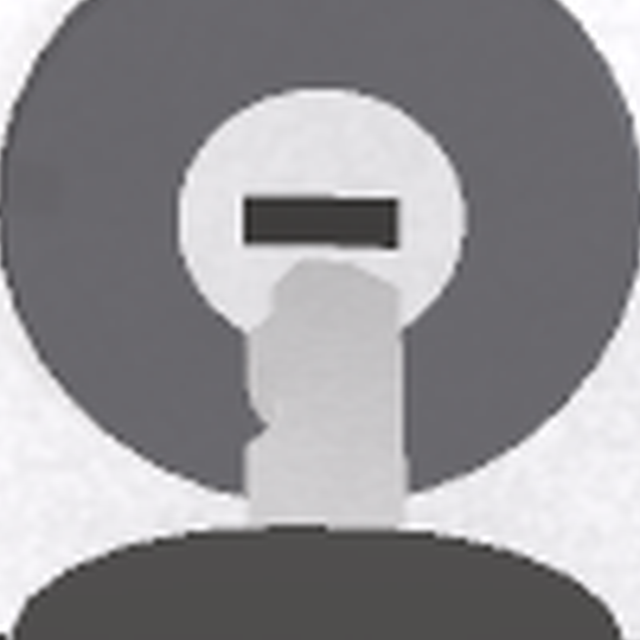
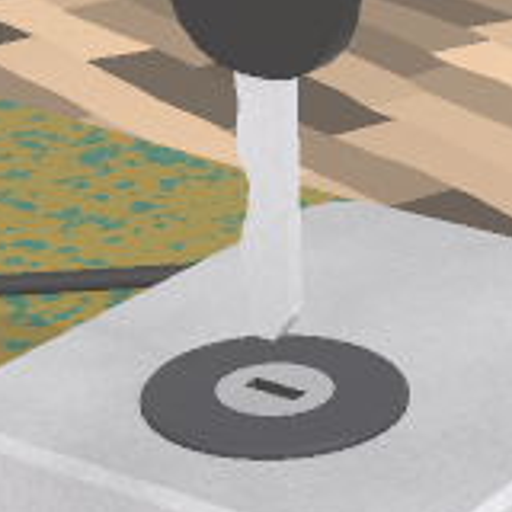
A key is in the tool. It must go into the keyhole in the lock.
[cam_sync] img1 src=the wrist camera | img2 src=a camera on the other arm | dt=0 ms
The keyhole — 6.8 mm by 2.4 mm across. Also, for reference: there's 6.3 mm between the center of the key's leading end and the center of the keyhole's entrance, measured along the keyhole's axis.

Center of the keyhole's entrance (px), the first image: [321, 221]
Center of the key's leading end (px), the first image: [322, 283]
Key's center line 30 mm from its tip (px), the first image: [318, 592]
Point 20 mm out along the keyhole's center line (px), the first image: [322, 424]
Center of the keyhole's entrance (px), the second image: [275, 389]
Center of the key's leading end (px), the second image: [271, 335]
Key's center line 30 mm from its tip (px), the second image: [263, 49]
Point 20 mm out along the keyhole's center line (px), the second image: [266, 210]
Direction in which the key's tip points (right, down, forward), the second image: [-0.03, 0.87, 0.49]
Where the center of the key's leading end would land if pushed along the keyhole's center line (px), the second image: [274, 389]
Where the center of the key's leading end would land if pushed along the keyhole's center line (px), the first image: [321, 224]

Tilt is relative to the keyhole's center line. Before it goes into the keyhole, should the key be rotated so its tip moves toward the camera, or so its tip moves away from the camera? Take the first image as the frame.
It should be rotated so its tip moves toward the camera.

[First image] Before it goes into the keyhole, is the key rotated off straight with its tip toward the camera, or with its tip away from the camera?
It's rotated with its tip away from the camera.

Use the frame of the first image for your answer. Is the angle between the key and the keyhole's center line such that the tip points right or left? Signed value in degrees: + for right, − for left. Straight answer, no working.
0

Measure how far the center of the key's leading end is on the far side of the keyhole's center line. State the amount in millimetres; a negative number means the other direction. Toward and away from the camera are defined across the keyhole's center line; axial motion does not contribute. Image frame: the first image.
0.1

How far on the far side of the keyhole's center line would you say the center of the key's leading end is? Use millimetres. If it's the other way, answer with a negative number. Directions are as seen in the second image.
-0.1
